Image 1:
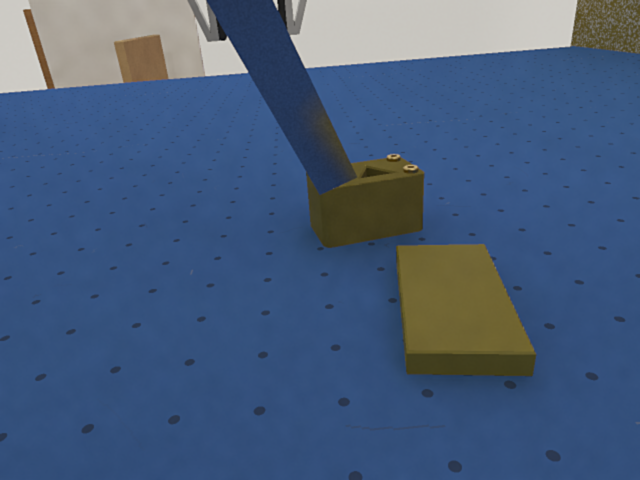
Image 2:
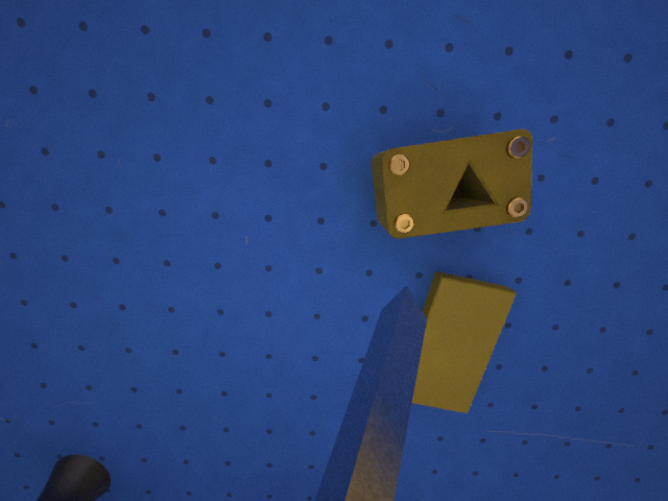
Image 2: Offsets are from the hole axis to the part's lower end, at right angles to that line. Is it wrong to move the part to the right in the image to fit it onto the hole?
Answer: No
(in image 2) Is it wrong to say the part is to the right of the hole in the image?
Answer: Yes
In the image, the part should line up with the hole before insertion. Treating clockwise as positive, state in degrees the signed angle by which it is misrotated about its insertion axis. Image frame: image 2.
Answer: +8°
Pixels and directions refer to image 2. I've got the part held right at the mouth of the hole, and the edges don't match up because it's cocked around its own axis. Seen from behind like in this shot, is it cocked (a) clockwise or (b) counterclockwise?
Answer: a
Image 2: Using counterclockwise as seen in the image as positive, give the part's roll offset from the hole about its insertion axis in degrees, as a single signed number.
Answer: -8
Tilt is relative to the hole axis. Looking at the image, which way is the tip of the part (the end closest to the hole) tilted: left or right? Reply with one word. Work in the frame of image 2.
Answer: right
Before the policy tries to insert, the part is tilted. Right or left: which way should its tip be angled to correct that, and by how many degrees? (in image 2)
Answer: Left, 21 degrees
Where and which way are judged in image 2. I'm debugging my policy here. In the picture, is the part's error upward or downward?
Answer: Downward
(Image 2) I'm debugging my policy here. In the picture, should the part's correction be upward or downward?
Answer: Upward
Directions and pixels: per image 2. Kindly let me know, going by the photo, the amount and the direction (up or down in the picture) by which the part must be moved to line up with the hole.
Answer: Up, 35.9 mm
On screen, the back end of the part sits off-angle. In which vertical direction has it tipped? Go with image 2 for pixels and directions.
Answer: Down
